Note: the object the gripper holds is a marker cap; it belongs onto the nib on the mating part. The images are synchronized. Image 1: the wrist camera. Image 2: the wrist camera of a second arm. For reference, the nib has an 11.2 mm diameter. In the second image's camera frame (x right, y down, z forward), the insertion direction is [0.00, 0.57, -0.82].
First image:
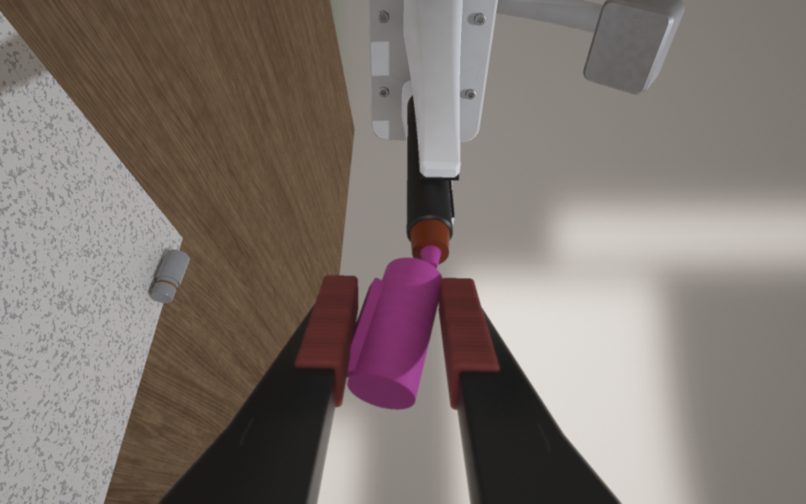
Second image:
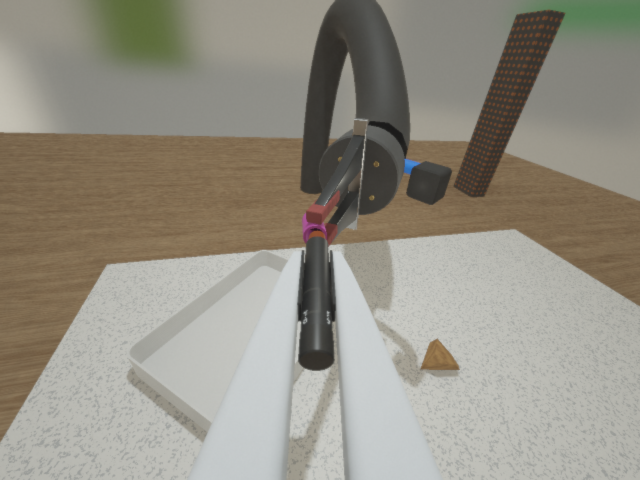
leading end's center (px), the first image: [414, 276]
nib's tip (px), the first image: [431, 266]
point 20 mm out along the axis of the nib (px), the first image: [433, 328]
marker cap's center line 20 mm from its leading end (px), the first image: [395, 341]
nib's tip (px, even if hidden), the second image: [317, 233]
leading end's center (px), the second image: [315, 236]
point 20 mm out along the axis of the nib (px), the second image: [317, 217]
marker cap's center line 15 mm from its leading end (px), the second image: [313, 228]
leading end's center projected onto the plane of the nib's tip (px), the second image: [315, 238]
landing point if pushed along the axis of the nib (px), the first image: [414, 269]
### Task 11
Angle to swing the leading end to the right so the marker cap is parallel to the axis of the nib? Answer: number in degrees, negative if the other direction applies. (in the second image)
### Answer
-4
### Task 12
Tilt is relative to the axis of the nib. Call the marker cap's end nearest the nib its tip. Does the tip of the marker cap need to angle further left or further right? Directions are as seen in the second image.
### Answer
Further left
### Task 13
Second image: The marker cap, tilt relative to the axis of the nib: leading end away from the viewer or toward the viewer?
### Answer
toward
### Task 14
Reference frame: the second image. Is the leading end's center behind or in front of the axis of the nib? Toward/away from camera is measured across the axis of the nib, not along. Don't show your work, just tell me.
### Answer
behind
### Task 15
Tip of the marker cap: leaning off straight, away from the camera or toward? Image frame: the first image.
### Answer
Toward
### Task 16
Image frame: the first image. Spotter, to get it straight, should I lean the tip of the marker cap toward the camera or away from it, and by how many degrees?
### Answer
Away from the camera, 3°
